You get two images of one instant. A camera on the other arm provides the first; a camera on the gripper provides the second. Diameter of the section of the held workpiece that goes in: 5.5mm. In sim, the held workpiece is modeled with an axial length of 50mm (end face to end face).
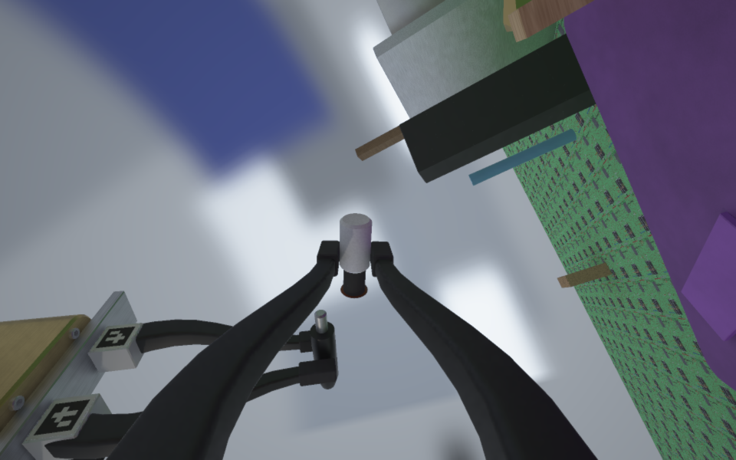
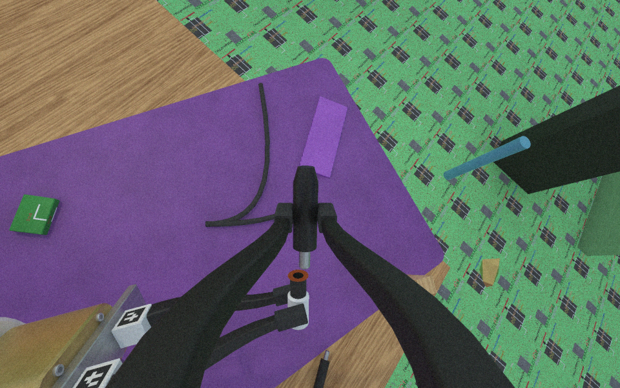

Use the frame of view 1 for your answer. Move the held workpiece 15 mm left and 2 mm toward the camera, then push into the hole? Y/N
No. That move goes the wrong way. Swing the held workpiece's back end 3.0° left, pivoting on its tip. Move the held workpiece 15 mm right and 2 mm toward the camera. Then slide it straight in.
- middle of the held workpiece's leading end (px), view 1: [320, 312]
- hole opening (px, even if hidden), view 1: [354, 289]
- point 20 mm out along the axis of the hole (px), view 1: [353, 324]
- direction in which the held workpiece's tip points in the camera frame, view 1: [-0.02, -0.87, -0.50]
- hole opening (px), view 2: [298, 275]
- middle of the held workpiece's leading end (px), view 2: [304, 267]
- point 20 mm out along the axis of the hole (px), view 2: [298, 243]
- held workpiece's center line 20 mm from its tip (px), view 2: [305, 229]
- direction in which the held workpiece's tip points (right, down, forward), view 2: [-0.02, 0.97, 0.25]
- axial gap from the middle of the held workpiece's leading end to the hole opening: 14 mm
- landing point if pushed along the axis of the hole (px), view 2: [304, 292]
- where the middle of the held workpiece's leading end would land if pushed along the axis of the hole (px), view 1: [319, 286]
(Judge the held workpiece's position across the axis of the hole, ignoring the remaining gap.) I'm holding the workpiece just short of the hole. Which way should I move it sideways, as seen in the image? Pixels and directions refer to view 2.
Left.
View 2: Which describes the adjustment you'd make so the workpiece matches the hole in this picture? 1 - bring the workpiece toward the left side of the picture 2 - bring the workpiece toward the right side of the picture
1
